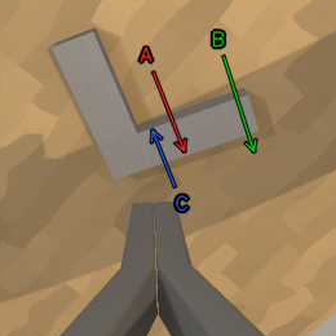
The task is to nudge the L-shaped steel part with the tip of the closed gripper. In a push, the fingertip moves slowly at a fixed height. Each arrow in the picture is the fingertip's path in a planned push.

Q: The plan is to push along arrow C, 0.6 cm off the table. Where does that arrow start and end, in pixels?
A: From (174, 186) to (152, 130)

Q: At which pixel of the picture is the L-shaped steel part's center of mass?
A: (145, 116)

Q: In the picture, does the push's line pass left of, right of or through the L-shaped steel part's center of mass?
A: Through it

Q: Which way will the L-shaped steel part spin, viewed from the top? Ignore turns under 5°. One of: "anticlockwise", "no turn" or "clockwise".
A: no turn
